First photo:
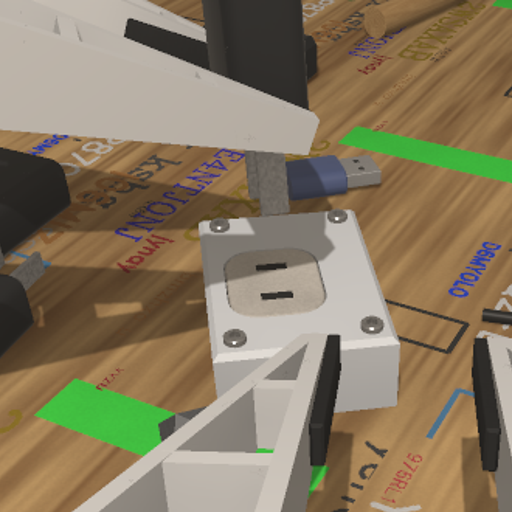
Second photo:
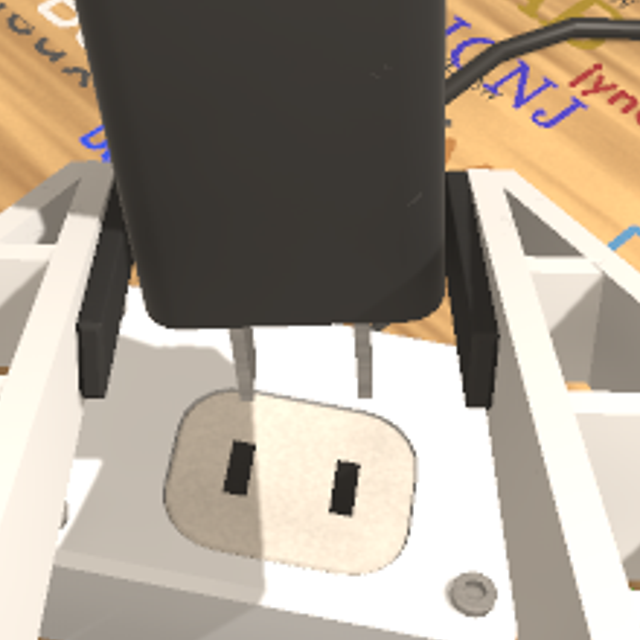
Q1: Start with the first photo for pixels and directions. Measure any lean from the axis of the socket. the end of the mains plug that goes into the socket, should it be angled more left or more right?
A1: left

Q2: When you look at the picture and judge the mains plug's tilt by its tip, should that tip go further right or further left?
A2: The tip should go further left.

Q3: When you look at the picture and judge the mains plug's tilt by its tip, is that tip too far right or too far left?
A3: The tip is too far right.

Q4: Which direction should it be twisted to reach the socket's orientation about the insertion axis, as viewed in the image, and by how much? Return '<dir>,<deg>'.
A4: clockwise,7

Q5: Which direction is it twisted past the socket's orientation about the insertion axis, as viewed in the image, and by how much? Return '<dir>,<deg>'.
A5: counterclockwise,7

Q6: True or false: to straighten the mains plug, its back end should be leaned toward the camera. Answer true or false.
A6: true

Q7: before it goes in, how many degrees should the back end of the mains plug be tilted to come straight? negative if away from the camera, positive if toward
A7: +10°
